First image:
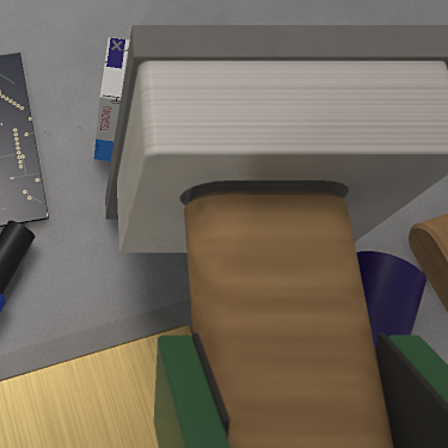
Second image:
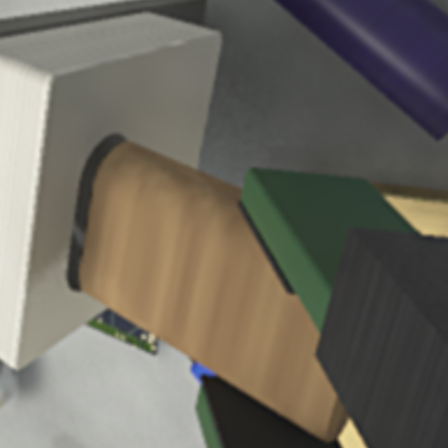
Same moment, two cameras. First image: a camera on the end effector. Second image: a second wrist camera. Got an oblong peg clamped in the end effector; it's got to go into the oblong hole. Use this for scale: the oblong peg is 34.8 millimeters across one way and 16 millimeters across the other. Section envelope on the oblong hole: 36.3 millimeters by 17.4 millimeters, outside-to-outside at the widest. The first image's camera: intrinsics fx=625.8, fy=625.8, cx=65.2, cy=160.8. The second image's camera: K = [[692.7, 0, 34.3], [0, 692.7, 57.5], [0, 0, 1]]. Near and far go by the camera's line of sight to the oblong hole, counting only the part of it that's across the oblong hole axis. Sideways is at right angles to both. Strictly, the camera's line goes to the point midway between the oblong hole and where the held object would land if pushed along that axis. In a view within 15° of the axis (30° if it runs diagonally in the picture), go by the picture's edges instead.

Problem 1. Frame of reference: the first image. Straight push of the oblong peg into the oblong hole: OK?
Yes. It's lined up and straight, so guide it straight in.
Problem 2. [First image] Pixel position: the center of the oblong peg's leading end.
[263, 203]
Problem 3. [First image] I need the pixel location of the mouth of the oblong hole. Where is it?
[263, 196]
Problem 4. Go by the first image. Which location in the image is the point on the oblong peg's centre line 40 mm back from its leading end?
[289, 398]
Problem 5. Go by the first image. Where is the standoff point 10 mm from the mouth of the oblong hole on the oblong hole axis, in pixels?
[269, 239]
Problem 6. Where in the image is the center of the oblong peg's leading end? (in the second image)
[105, 216]
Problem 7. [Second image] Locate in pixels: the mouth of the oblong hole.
[98, 214]
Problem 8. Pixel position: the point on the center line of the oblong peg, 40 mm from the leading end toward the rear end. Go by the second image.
[291, 313]
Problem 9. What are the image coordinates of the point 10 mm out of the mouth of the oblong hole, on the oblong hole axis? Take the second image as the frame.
[138, 234]
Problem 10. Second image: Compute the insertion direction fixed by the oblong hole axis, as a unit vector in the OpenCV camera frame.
[-0.74, -0.27, 0.61]
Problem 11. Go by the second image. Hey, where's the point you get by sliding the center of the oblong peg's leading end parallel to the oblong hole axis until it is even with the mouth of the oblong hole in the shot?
[99, 213]
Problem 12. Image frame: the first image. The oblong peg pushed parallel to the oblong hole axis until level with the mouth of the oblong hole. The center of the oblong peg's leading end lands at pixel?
[262, 196]
